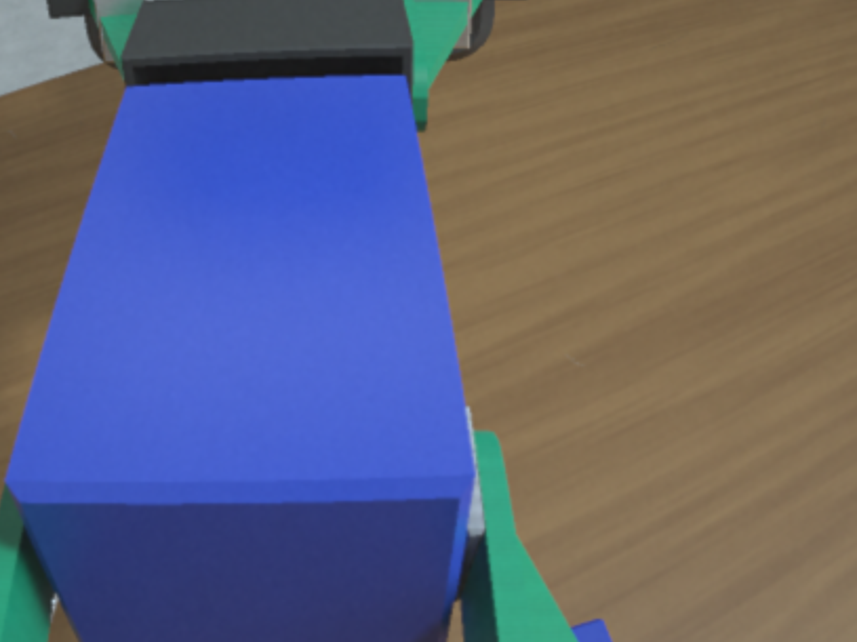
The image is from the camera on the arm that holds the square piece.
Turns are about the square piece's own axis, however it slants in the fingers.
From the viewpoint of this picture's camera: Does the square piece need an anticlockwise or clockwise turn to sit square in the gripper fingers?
clockwise

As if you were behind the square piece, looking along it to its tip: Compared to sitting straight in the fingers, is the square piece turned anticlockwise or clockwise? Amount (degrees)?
anticlockwise, 4°

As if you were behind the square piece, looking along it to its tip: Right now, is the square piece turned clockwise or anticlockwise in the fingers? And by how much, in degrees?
anticlockwise, 4°
